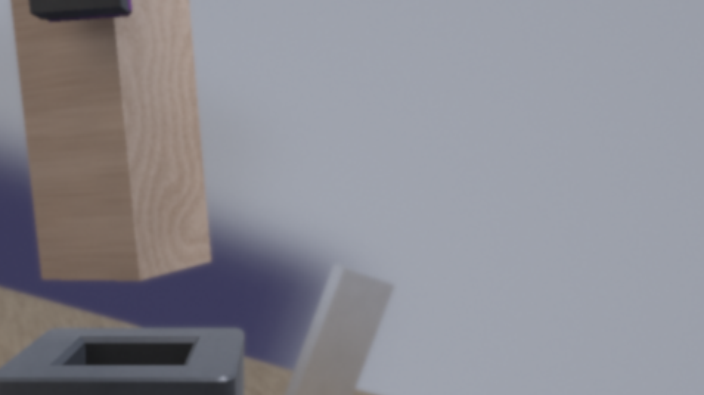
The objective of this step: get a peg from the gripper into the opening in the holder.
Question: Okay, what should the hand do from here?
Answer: Swing the peg's tail end 4 deg right, pivoting on its tip. Roll it 29 deg counterclockwise, as seen from its tail end. Shift the peg 2.5 mm away from the camera. Then slide it straight in.
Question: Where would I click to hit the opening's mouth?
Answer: (130, 349)
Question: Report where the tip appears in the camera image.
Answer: (128, 270)
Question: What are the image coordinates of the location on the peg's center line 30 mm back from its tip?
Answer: (104, 24)
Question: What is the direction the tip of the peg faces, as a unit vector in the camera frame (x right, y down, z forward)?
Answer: [0.07, 0.99, 0.14]
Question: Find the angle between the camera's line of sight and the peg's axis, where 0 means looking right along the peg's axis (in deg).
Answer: 83 deg
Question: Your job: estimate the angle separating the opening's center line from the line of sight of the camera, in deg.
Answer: 77 deg
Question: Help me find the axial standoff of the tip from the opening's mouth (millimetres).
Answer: 10.8 mm
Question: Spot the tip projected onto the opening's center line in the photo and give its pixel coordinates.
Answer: (128, 267)
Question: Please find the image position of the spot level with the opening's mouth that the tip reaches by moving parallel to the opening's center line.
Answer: (130, 353)
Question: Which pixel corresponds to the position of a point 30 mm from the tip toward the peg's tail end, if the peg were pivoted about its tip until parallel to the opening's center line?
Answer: (122, 24)
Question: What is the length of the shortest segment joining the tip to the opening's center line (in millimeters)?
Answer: 2.5 mm
